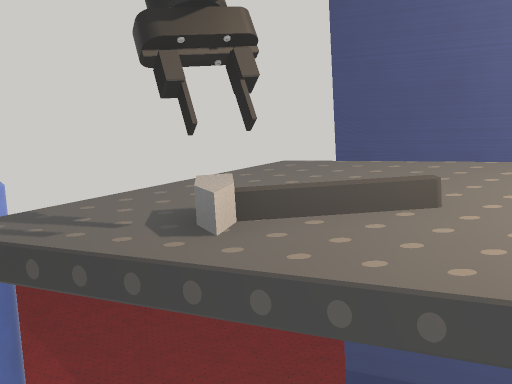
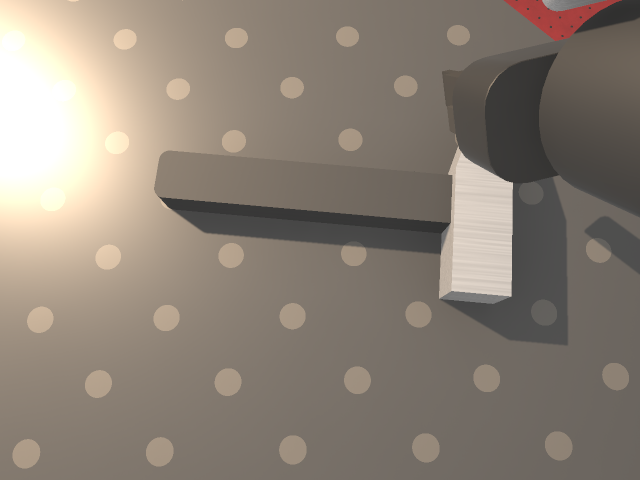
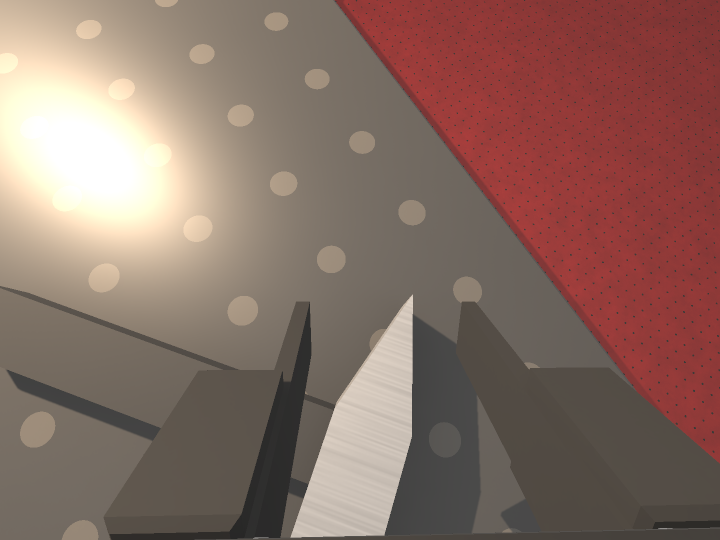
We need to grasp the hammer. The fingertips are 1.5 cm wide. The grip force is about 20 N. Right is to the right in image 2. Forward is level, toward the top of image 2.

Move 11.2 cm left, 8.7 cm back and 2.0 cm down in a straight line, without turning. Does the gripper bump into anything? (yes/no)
no
